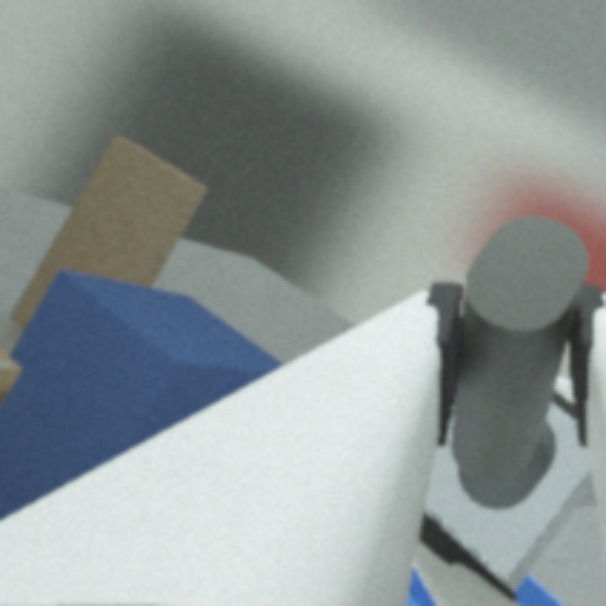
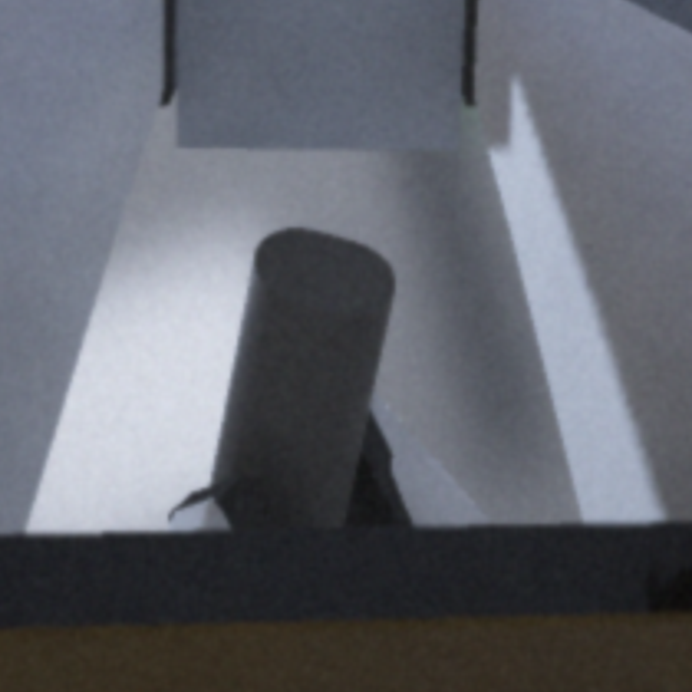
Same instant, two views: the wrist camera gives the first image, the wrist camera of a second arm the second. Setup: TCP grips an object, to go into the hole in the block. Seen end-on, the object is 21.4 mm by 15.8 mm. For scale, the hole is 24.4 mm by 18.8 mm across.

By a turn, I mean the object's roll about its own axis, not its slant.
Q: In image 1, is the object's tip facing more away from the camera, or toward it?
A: Away
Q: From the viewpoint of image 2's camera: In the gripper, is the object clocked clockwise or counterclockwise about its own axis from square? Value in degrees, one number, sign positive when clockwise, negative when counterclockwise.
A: -27
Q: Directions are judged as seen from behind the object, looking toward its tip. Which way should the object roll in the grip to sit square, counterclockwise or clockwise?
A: Counterclockwise
